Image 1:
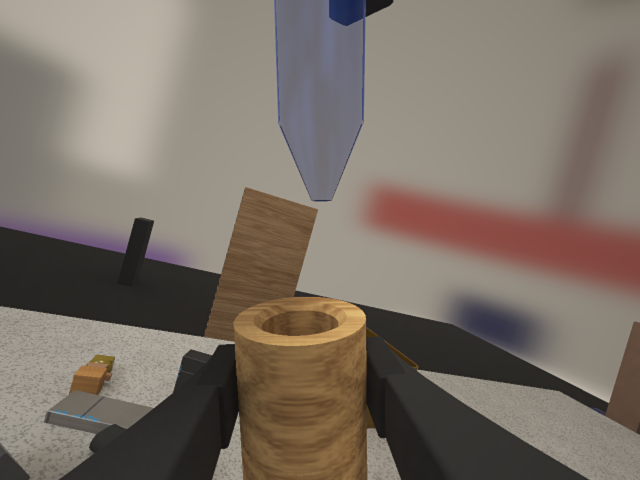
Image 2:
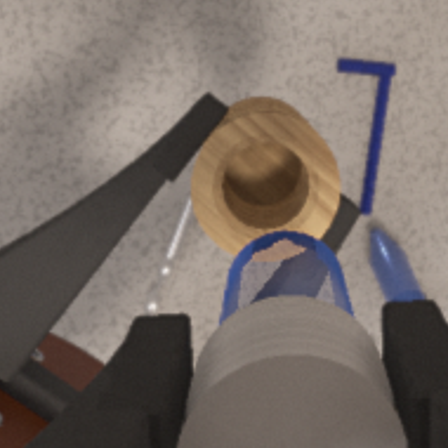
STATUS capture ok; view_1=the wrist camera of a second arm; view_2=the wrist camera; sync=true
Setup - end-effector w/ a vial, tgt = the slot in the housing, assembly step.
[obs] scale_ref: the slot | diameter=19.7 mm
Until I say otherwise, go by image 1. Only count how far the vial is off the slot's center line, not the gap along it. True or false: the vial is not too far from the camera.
True

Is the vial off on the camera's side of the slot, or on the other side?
the camera's side

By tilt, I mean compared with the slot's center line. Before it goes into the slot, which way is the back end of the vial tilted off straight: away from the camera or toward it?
The back end is tilted 4° toward the camera.

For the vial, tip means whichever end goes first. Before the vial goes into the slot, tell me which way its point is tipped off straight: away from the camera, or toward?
Away

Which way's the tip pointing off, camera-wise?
Away from the camera.

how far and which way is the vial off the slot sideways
6.1 mm right
